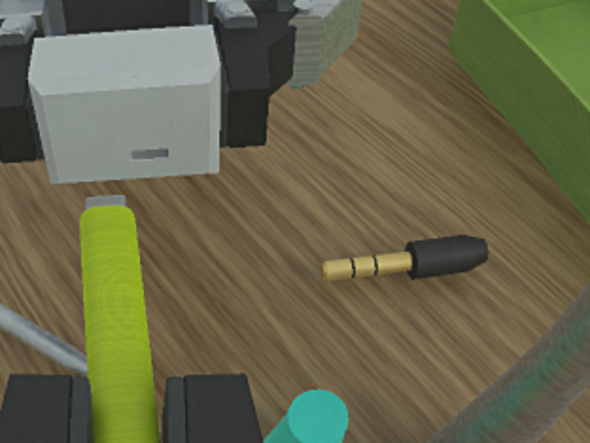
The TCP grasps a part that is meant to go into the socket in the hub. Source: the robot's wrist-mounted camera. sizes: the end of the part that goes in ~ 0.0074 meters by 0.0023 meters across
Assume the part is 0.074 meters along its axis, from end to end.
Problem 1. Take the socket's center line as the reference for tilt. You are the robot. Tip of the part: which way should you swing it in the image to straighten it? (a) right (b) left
a
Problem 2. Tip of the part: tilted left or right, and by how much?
Left by 4°
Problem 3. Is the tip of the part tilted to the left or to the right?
The tip is tilted to the left.
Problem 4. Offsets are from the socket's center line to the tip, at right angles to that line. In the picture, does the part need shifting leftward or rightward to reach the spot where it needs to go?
It needs shifting rightward.
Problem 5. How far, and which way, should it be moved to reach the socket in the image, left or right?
9 mm right
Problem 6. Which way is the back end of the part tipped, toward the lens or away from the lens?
Toward the lens
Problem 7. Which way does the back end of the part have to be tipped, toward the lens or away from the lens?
Away from the lens
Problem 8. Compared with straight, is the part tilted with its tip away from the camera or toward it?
It's tilted with its tip away from the camera.
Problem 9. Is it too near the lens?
No
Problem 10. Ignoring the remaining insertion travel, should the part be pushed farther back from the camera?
No.
